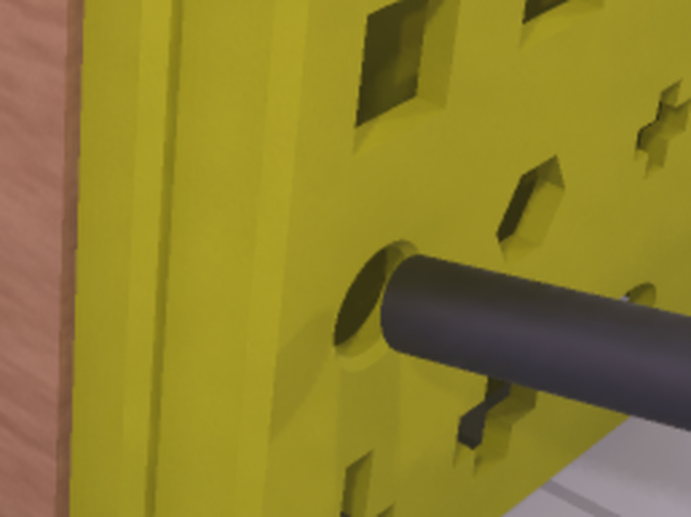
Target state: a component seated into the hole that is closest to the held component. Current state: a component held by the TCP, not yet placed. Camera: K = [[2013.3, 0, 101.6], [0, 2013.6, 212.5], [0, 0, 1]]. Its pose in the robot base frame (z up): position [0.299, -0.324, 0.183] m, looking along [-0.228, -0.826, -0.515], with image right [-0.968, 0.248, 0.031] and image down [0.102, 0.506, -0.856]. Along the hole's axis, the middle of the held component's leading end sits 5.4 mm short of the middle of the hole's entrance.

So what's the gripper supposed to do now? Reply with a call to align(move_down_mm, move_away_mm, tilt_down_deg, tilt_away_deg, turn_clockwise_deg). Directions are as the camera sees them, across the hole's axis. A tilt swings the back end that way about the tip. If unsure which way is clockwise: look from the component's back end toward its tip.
align(2.0, 3.6, 11, 8, 0)
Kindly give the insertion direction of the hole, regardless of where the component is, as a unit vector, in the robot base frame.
[0.52, -0.85, 0.00]
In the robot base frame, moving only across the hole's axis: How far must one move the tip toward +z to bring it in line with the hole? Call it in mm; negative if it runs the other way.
-4
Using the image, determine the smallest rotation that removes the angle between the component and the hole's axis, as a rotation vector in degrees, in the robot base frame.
[-11, -7, 0]
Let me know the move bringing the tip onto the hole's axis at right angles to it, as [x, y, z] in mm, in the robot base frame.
[-1.4, -0.8, -3.7]
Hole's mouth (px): (378, 306)
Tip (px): (411, 303)
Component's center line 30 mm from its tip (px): (646, 362)
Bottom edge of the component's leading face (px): (395, 351)
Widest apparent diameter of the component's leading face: 100 px
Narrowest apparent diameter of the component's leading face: 57 px
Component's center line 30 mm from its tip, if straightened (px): (641, 419)
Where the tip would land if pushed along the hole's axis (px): (373, 284)
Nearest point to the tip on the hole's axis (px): (415, 325)
